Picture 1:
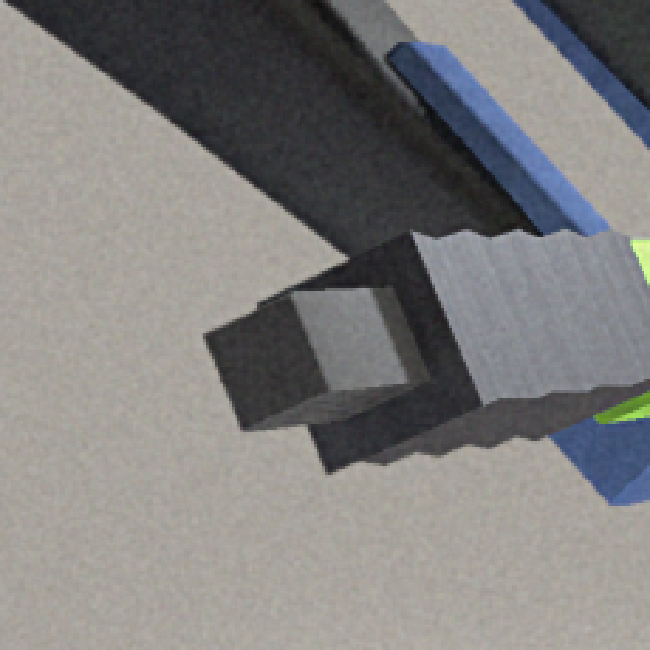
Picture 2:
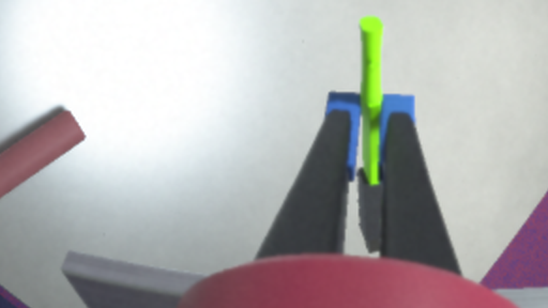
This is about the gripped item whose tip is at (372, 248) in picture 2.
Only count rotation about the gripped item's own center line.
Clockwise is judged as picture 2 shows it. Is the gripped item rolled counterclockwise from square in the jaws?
Yes
